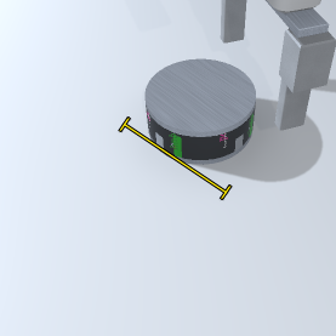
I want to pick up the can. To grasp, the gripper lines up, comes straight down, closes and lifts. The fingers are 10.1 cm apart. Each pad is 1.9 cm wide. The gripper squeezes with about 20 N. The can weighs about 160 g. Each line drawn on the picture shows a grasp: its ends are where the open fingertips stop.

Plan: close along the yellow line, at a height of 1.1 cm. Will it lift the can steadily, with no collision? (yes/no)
no
